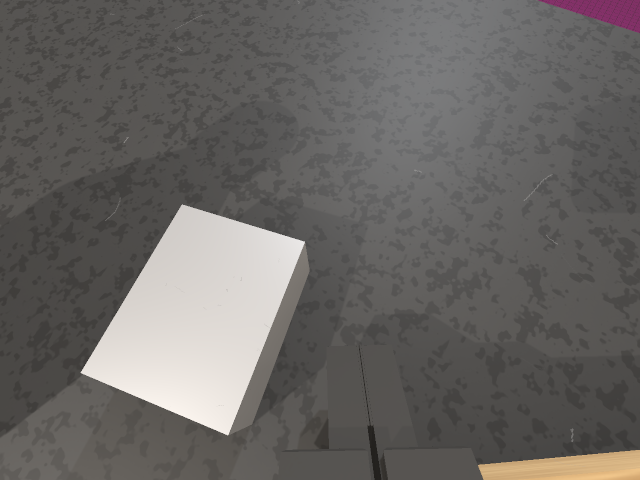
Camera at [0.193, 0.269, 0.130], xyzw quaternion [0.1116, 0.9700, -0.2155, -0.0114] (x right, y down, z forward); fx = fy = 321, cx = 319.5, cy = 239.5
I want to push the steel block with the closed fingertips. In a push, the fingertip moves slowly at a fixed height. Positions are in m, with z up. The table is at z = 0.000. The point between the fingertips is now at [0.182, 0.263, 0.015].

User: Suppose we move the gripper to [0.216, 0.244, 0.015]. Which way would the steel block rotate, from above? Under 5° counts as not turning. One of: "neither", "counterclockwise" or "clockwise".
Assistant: neither
